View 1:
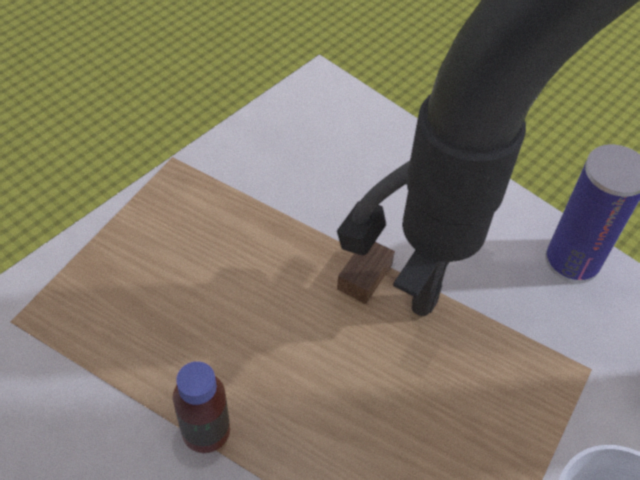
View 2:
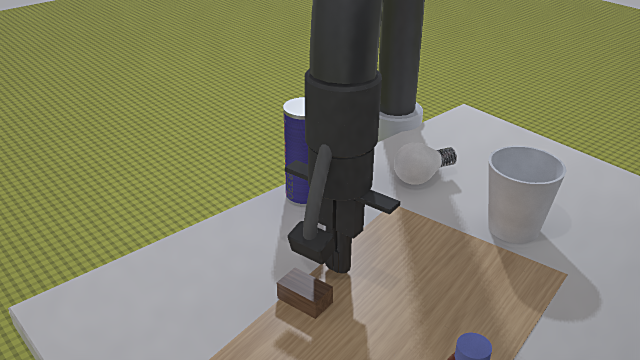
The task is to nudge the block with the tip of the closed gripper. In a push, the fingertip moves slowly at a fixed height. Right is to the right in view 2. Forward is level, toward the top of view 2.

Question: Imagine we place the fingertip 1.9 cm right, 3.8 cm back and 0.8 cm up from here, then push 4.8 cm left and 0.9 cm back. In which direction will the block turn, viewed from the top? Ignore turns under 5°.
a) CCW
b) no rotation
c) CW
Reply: c
